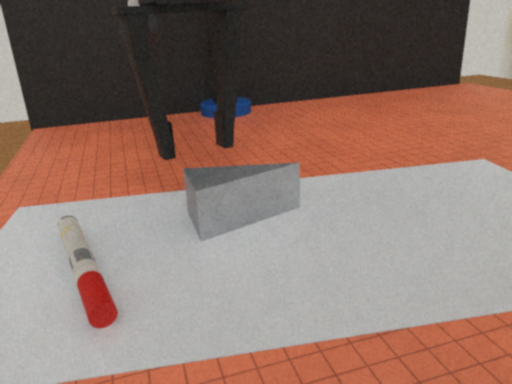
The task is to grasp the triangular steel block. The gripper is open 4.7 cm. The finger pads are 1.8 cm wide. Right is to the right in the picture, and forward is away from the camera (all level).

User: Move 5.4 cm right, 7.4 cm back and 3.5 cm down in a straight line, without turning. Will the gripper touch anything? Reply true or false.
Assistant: true
